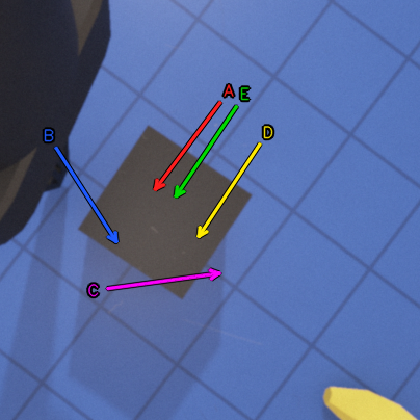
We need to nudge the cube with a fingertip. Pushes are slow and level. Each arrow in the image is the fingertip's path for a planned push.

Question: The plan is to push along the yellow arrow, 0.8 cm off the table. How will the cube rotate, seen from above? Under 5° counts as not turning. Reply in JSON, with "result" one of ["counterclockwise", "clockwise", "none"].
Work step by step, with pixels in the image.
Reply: The push goes from (259, 144) to (198, 236).
In the image, it goes mostly down.
The center of mass is at (161, 216). Projected to the push's height, it's at (158, 219).
The push's line passes right of the center of mass.
Pushing down, right of the center of mass, turns it clockwise.
Answer: {"result": "clockwise"}
